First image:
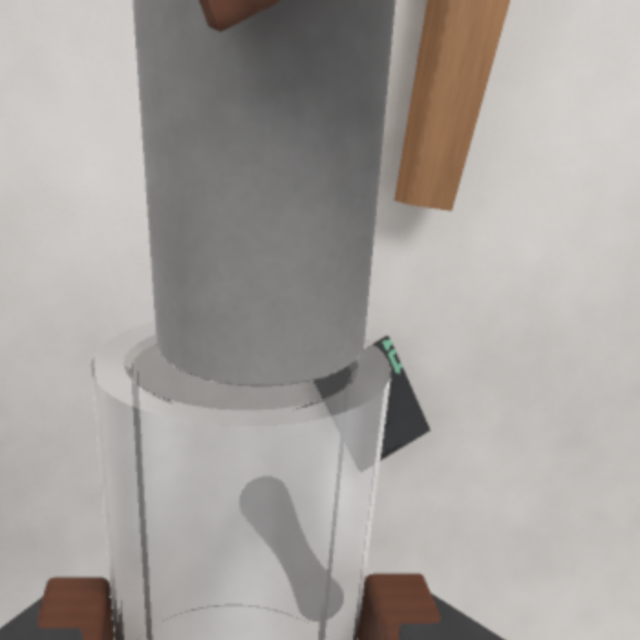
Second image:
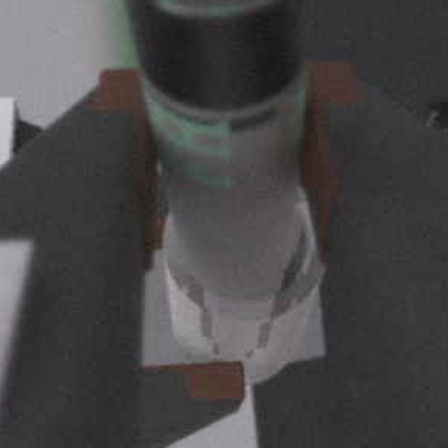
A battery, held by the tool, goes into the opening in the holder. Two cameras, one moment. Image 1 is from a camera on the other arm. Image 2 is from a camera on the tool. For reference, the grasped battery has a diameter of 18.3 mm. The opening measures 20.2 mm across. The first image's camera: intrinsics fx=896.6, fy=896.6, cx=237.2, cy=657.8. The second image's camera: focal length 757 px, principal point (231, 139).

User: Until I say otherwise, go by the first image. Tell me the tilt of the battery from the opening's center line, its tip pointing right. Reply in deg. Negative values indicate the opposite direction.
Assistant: +1
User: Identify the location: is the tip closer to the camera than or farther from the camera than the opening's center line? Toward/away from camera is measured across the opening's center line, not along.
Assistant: closer
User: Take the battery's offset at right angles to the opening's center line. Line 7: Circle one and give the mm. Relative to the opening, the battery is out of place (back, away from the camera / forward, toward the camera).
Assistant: Forward, toward the camera, 2 mm
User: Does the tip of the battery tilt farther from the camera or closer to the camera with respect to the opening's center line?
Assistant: farther
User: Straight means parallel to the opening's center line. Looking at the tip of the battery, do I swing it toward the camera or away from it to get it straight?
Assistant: Toward
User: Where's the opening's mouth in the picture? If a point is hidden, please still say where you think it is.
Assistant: (241, 361)
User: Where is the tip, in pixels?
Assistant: (260, 342)
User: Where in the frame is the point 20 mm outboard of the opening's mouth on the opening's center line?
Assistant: (246, 108)
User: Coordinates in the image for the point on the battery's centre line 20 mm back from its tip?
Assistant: (263, 77)
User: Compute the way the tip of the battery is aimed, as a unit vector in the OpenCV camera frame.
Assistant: [0.01, 0.74, 0.68]
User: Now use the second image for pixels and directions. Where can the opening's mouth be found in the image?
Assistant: (246, 239)
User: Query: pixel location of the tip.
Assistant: (236, 243)
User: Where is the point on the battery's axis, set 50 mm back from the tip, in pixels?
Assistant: (222, 43)
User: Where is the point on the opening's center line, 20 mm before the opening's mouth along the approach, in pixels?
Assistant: (252, 182)
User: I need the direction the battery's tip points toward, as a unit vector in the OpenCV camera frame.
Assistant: [0.03, 0.54, 0.84]
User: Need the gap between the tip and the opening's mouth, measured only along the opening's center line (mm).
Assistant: 2 mm
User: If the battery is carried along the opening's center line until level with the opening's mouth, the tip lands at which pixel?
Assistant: (235, 249)
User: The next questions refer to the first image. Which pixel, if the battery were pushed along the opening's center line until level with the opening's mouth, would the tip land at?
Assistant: (259, 369)
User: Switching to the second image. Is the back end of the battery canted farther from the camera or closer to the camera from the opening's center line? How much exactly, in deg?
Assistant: farther, 1°
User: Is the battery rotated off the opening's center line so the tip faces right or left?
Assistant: right
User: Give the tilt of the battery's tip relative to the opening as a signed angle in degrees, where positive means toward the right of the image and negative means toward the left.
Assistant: +4°
